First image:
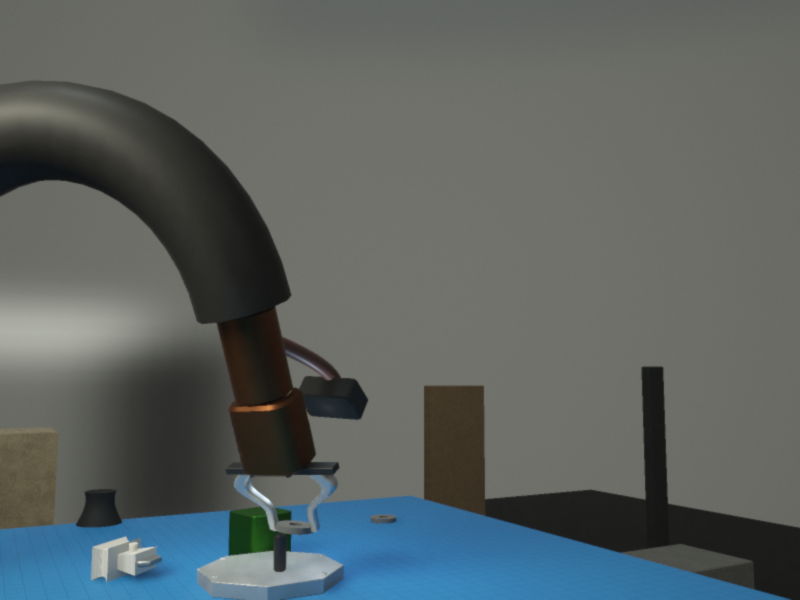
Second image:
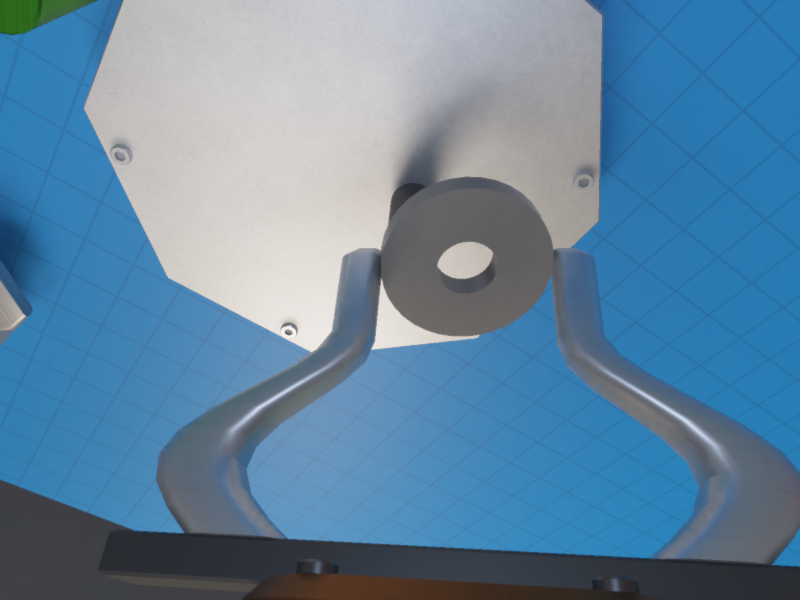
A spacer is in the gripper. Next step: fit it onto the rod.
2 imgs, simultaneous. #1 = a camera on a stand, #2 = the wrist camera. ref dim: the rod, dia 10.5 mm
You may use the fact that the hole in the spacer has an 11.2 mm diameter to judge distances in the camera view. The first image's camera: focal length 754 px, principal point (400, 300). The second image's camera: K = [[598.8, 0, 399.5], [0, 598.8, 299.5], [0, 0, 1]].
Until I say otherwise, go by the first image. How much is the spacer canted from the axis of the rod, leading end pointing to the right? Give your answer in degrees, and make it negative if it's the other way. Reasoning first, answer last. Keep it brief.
Leading end at (294, 530)
10 mm back along its center line: (296, 518)
If it were straight, that would be at (295, 518)
The difference has a component of 1.0 px to the right
At about 1.2 px/mm, that's 1.0 / 1.2 = 0.8 mm
Its rear end leans asin(0.8 / 10) = 5° that way, so its leading end points to the left
Answer: -5
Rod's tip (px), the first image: (280, 534)
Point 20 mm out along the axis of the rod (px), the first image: (280, 510)
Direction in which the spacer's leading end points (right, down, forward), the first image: [-0.09, 0.99, -0.11]
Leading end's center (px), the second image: (463, 254)
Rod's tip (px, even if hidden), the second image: (408, 268)
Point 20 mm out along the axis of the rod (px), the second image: (405, 332)
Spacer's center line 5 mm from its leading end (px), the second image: (466, 267)
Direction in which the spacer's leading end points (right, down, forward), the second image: [-0.03, -0.57, 0.82]
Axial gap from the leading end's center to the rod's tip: 3.1 mm
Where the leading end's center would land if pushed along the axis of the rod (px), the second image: (463, 245)
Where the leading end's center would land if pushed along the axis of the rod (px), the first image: (294, 534)

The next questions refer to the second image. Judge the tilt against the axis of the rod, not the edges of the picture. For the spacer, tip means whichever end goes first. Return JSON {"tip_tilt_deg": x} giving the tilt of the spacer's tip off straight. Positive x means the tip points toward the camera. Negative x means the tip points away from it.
{"tip_tilt_deg": -2}
